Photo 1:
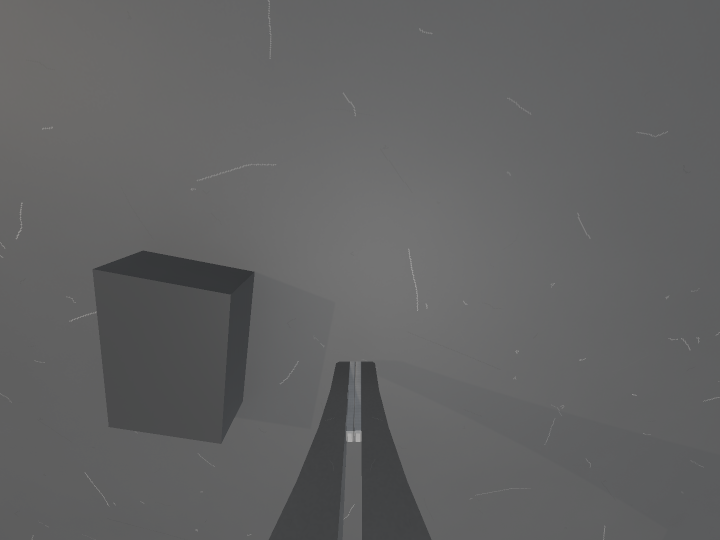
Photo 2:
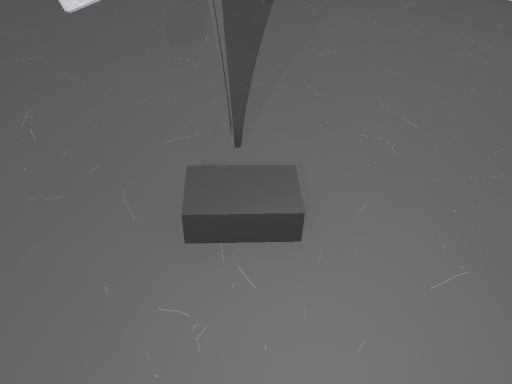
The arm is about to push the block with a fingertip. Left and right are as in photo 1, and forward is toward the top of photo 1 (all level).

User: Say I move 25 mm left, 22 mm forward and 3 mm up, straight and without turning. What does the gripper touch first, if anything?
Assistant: Nothing

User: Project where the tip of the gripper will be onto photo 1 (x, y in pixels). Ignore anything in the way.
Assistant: (283, 318)
